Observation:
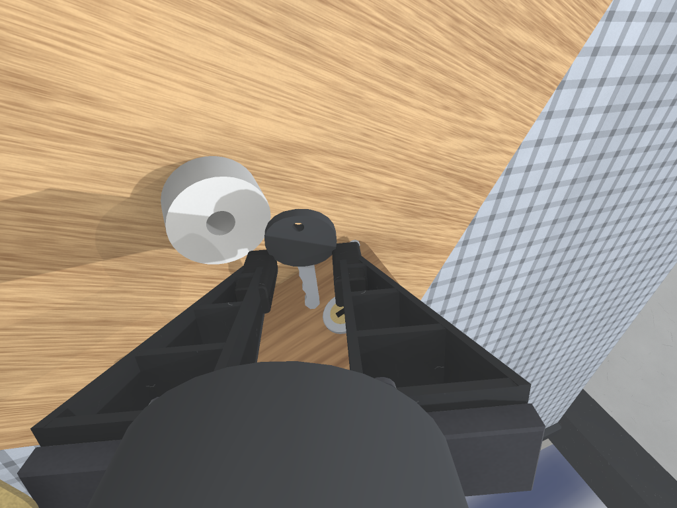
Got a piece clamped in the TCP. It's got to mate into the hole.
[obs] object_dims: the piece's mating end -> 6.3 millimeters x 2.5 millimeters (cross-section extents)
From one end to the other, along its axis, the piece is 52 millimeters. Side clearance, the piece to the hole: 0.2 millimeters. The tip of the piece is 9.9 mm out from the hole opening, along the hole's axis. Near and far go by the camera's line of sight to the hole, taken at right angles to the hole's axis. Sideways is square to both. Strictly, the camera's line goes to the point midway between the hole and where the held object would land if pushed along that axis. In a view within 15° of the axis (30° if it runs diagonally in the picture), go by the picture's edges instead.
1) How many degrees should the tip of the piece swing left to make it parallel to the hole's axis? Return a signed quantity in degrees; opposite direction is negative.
-16

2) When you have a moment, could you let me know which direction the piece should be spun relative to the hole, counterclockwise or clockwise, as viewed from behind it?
Counterclockwise

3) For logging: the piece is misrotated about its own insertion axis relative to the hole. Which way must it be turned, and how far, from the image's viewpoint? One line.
counterclockwise 22 degrees

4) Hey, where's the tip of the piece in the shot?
(312, 306)

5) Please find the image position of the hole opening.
(343, 311)

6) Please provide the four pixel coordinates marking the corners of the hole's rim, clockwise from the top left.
(335, 313), (348, 304), (351, 309), (338, 317)

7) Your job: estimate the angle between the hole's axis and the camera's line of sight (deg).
38°

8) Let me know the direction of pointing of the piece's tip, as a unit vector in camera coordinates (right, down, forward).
[0.06, 0.68, 0.73]

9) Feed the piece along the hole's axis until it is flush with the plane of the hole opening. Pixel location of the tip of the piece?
(321, 318)
